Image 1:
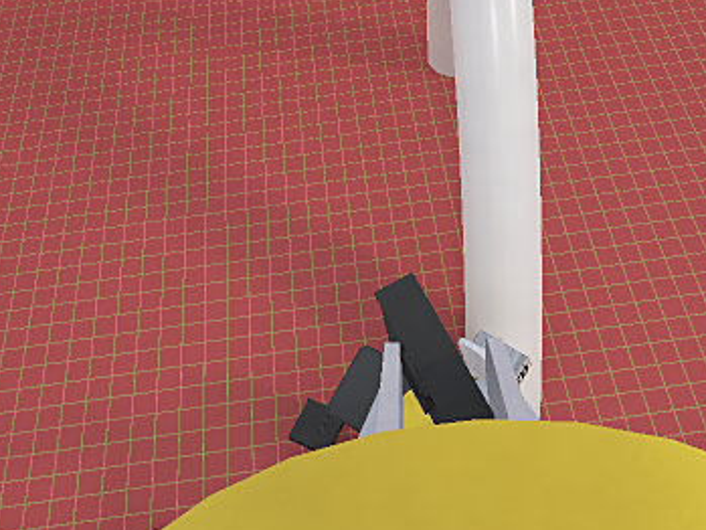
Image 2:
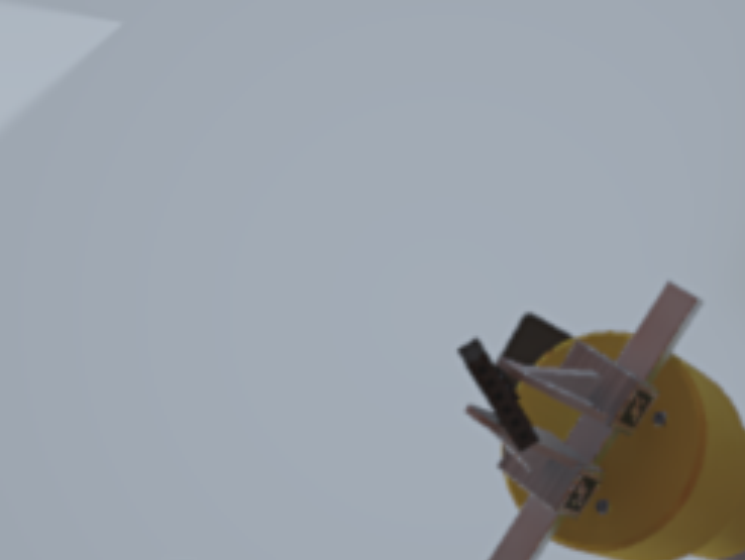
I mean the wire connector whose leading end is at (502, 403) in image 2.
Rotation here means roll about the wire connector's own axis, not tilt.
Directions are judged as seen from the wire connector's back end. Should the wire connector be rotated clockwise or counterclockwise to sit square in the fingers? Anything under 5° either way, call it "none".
Clockwise
